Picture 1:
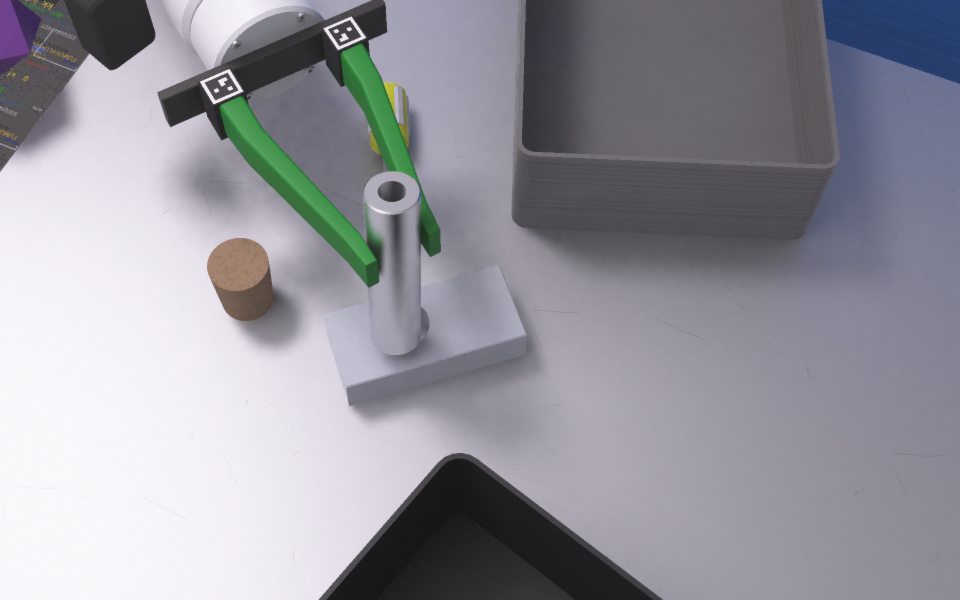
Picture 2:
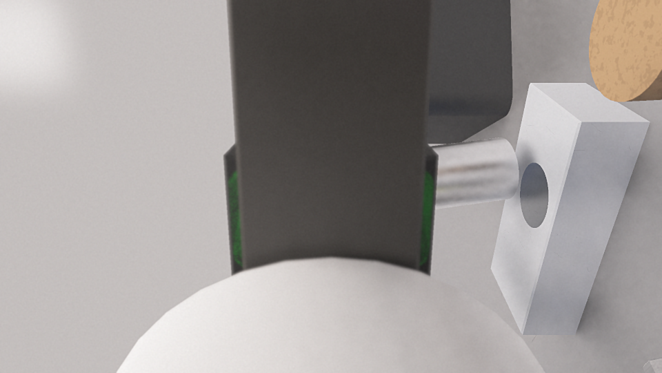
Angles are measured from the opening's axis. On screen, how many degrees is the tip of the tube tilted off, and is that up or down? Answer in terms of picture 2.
7.4°, up
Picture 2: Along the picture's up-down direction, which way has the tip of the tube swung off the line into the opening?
Upward
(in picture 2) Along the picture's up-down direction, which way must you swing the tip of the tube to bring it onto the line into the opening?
Downward
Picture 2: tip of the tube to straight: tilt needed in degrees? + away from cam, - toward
-5.7°
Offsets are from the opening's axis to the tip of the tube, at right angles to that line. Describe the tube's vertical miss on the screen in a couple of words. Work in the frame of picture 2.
Too far up
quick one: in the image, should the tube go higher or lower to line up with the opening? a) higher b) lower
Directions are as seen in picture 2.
b
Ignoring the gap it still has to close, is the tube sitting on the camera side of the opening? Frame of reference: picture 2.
No
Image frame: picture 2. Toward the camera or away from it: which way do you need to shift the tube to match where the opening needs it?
Toward
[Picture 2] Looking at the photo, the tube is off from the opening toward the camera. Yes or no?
No
